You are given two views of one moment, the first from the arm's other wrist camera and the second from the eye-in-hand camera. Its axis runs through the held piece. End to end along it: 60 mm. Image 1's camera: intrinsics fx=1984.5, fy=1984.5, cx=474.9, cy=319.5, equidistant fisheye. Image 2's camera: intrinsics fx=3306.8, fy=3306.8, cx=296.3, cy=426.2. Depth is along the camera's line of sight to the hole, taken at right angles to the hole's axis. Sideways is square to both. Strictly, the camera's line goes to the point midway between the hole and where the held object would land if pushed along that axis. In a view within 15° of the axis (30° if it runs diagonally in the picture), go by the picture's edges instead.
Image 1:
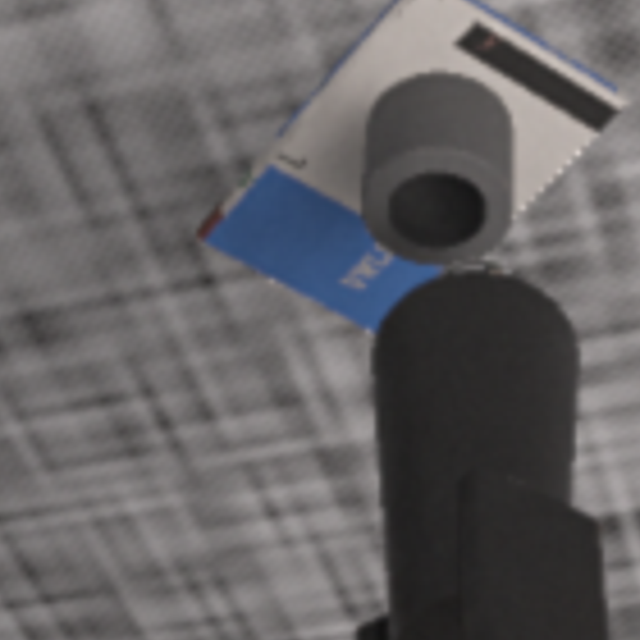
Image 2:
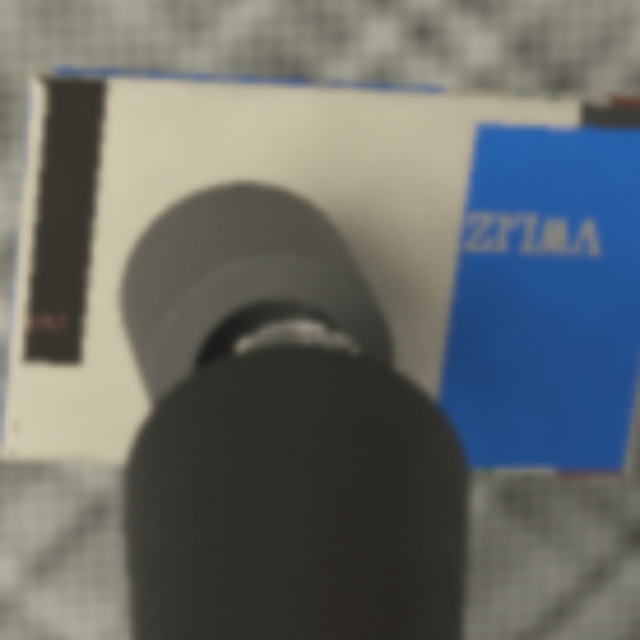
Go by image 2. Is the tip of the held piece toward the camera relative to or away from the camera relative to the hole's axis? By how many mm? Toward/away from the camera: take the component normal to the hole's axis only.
Toward, 4.5 mm

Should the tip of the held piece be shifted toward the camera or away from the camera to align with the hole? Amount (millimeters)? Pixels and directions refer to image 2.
Away, 4.5 mm

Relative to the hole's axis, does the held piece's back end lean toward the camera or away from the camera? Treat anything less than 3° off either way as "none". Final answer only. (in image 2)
none

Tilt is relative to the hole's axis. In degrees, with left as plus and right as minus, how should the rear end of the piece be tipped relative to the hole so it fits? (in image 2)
-12°

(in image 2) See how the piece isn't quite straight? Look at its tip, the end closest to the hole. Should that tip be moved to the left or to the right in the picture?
Left

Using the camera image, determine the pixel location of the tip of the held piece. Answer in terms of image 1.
(475, 294)

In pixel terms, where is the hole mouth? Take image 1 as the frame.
(437, 210)

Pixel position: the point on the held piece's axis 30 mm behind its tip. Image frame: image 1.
(476, 452)

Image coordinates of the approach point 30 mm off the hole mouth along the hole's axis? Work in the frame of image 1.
(432, 400)

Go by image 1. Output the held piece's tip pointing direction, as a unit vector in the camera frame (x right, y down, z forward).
[0.00, -0.52, 0.86]

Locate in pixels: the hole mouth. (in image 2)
(272, 374)

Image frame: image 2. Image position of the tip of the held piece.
(296, 384)

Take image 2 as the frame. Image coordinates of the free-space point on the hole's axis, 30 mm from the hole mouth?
(359, 572)

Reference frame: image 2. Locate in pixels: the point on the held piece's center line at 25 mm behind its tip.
(296, 597)

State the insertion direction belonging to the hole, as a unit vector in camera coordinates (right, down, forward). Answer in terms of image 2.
[-0.18, -0.42, 0.89]

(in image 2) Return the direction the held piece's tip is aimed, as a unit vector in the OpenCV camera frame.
[0.00, -0.51, 0.86]

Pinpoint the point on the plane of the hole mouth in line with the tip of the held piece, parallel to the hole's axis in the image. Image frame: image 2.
(264, 313)

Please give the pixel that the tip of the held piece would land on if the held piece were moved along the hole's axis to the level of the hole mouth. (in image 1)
(475, 223)

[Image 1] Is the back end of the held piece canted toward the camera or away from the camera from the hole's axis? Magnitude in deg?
Toward, 12°
